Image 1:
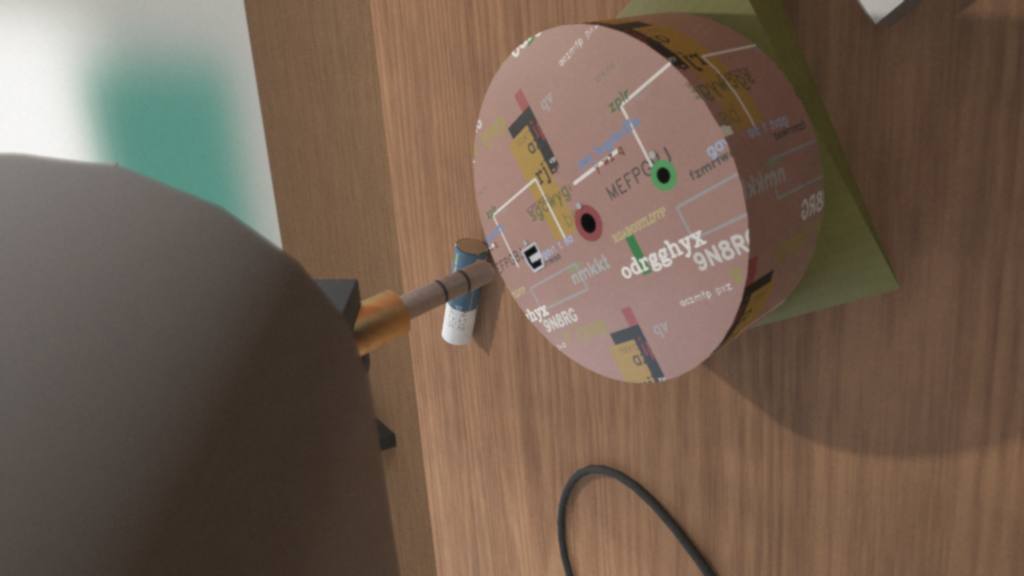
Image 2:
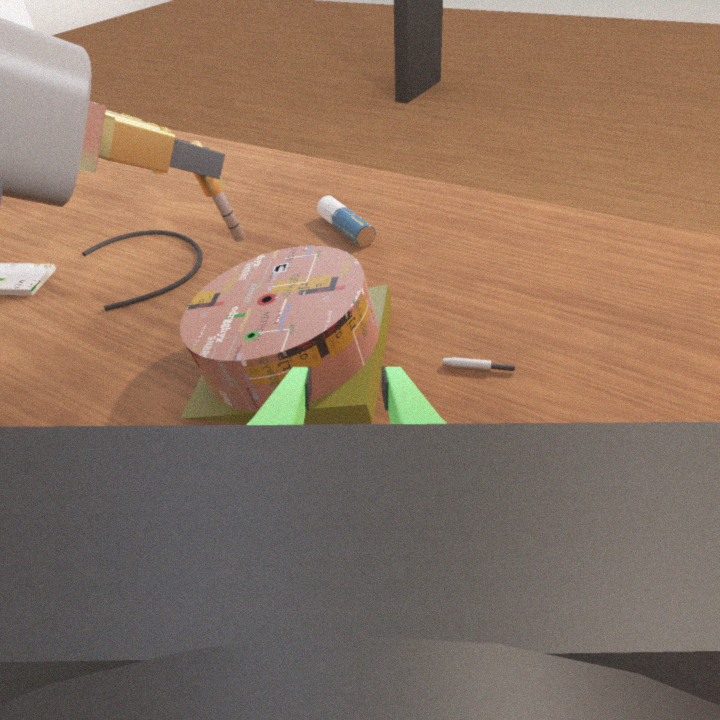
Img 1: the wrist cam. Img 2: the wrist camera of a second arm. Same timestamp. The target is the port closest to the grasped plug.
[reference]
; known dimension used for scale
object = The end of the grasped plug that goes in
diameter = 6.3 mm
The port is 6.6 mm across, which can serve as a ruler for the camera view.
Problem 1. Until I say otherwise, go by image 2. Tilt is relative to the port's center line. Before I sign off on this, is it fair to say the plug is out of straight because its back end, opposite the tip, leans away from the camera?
No

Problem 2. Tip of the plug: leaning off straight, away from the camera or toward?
Away

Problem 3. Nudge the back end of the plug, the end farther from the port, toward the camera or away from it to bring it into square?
Away from it

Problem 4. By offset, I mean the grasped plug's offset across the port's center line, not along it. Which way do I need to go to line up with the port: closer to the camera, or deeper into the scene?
Closer to the camera.

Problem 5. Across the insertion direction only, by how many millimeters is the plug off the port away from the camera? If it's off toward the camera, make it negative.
+1.7 mm

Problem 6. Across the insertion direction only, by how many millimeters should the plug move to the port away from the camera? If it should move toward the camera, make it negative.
-1.7 mm

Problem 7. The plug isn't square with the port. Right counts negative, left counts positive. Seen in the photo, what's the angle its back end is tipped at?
4°

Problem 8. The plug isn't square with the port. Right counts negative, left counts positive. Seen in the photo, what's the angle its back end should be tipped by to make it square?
-4°

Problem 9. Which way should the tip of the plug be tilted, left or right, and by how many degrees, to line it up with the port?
Left, 4 degrees
